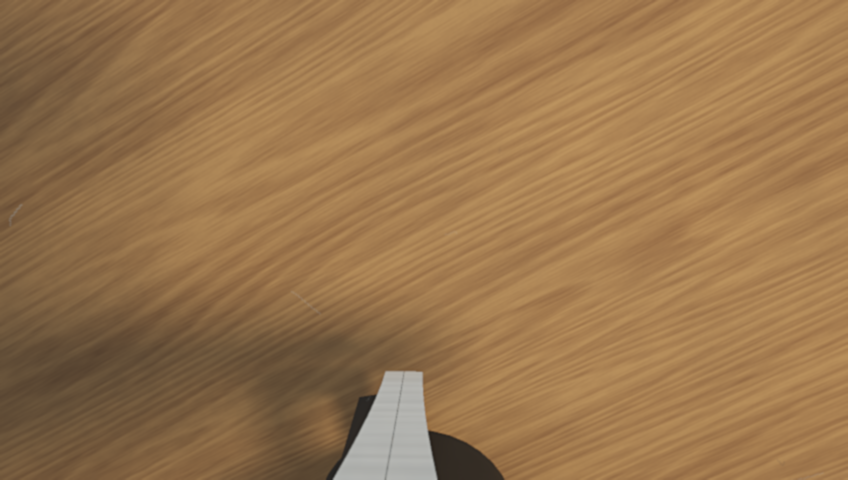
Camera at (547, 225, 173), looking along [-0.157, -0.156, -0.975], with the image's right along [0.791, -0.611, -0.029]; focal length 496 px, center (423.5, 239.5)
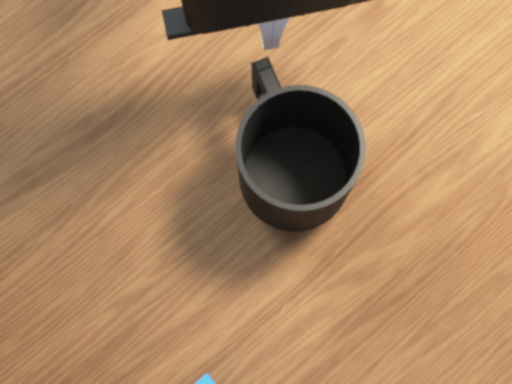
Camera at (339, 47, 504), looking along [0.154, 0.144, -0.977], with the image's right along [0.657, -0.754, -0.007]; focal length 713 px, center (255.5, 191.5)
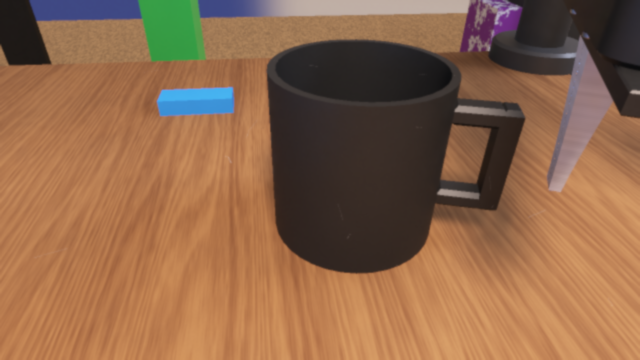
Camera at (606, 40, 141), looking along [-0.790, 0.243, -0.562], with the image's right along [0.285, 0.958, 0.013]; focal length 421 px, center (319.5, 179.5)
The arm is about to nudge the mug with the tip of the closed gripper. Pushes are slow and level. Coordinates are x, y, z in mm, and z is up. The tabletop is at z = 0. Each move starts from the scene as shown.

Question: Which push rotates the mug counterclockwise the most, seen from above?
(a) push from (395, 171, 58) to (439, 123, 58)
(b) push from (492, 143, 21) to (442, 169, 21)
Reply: (b)

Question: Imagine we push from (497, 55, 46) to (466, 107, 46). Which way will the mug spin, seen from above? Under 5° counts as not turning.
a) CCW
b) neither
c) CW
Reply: a
